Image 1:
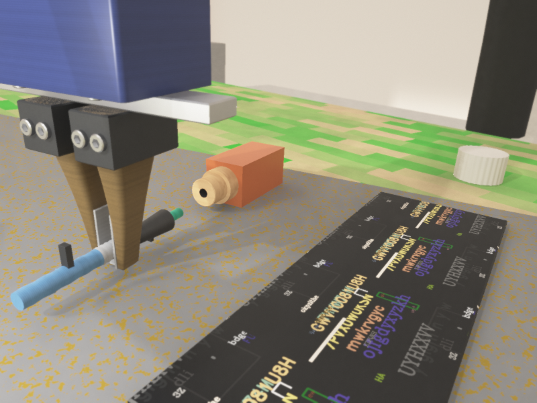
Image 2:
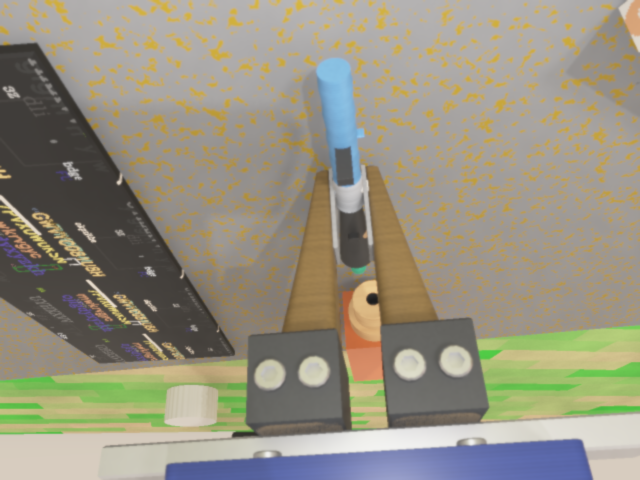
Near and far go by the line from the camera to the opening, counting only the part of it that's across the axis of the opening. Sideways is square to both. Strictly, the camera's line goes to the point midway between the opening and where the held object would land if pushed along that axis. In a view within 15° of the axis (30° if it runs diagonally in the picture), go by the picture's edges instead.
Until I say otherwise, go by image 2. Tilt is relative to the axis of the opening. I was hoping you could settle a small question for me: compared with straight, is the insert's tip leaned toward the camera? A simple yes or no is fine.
Yes

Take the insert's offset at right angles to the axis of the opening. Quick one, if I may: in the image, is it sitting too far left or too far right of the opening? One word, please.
left

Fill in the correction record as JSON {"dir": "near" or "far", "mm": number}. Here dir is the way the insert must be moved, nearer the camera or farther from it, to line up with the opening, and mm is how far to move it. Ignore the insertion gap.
{"dir": "near", "mm": 1}

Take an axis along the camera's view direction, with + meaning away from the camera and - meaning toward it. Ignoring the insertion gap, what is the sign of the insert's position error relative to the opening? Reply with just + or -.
+

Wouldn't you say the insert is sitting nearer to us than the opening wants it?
No
